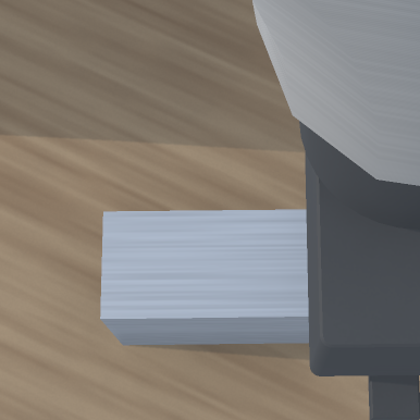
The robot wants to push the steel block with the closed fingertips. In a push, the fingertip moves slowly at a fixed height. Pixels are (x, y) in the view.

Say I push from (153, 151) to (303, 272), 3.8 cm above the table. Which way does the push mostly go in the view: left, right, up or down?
right

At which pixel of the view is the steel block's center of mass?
(216, 281)

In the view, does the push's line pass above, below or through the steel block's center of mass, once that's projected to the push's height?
Above it

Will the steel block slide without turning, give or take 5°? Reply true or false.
false
